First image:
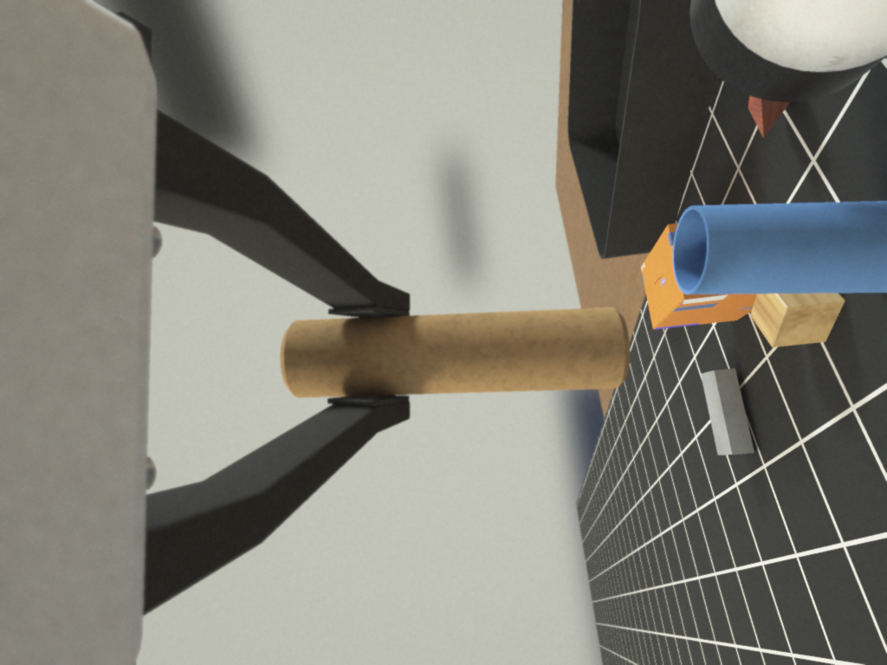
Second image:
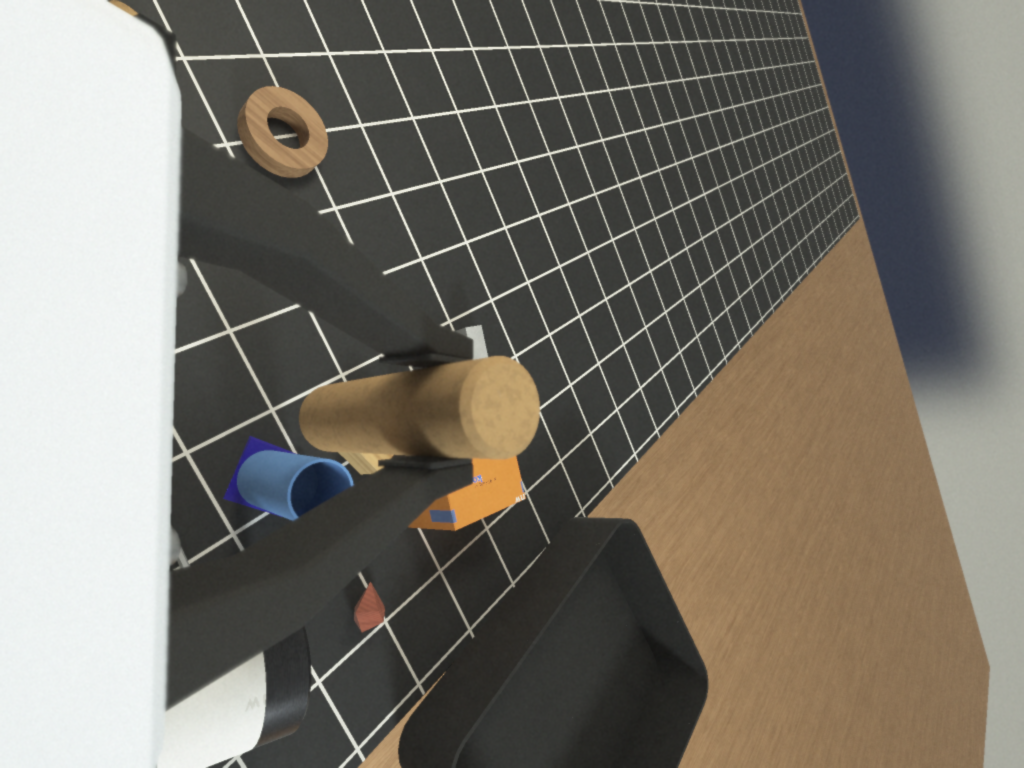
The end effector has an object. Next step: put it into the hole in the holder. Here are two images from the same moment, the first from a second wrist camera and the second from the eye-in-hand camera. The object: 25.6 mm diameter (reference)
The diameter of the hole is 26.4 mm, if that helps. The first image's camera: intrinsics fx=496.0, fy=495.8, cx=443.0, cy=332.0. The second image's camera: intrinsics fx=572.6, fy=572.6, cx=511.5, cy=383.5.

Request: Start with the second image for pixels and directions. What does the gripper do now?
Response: Shift the object 30.0 mm down in the image and 13.5 mm farther from the camera. Then push it straight in.
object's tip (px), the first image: (619, 347)
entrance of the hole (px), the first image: (689, 250)
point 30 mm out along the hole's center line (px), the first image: (596, 252)
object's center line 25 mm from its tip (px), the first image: (539, 350)
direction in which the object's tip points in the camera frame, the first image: [1.00, -0.04, -0.07]
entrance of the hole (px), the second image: (321, 493)
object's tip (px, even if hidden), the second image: (330, 418)
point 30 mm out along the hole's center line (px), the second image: (353, 501)
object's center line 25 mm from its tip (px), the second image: (359, 416)
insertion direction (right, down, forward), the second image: [-0.66, 0.04, 0.75]
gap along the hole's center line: 24.8 mm
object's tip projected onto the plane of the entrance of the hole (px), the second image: (305, 417)
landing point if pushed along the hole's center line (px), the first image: (701, 347)
